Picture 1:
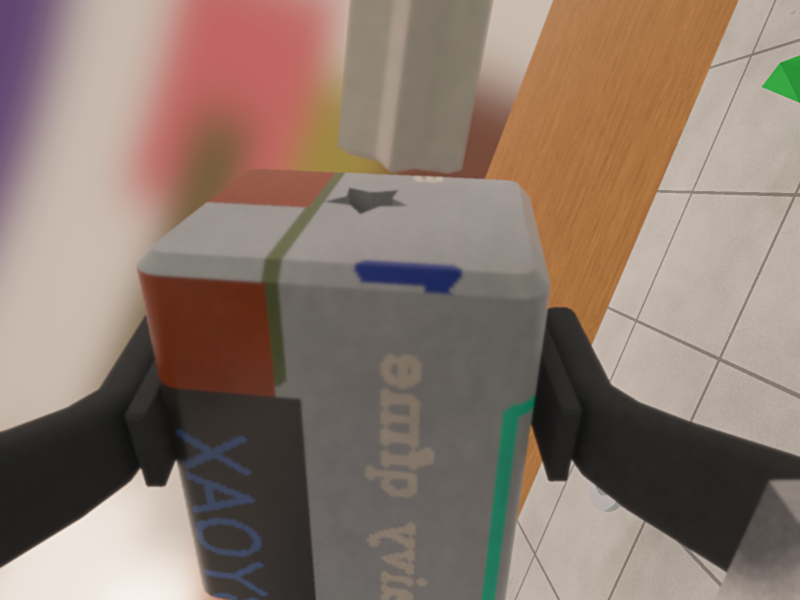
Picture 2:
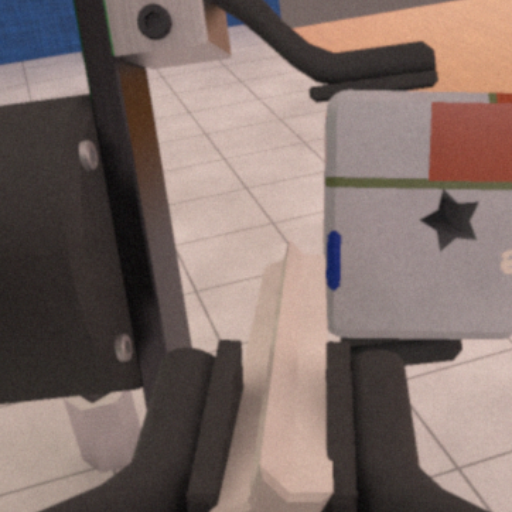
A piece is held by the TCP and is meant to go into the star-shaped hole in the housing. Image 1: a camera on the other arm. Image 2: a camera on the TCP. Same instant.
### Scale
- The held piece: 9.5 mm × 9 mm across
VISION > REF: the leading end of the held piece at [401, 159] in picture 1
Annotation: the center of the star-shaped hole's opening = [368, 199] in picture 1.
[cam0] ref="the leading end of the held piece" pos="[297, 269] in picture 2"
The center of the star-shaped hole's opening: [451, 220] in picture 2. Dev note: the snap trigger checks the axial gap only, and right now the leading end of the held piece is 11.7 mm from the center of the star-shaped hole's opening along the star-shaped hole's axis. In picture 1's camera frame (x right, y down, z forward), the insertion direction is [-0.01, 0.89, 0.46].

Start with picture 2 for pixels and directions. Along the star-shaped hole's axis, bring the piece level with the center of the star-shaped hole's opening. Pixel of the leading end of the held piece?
[298, 259]
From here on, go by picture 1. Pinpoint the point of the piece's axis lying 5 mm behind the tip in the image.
[411, 92]
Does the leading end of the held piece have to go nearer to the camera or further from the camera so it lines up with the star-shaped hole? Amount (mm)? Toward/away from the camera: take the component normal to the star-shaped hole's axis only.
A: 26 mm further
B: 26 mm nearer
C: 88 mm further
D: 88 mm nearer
A
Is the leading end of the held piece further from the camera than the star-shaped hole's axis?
no
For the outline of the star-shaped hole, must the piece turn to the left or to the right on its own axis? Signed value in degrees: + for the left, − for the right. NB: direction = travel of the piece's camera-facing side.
-5
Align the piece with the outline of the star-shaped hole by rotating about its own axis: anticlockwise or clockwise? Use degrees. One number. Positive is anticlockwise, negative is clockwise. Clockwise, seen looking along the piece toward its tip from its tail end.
5
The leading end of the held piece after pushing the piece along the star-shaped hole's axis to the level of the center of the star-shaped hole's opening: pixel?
[399, 295]
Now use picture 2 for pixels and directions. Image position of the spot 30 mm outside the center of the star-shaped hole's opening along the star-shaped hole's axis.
[485, 239]
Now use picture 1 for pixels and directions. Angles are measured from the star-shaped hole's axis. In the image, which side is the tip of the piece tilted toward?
Left
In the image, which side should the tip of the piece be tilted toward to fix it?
Right
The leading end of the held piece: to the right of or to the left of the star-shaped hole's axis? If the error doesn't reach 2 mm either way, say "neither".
right
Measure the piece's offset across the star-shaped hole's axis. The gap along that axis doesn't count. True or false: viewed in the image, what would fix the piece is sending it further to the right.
False
